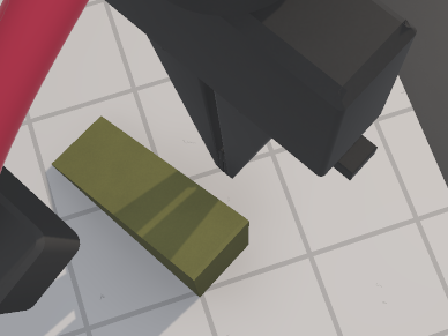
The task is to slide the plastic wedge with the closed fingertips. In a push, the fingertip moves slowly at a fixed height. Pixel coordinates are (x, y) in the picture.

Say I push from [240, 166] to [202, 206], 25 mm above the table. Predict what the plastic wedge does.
It slides, and turns clockwise by about 10° (seen from above).
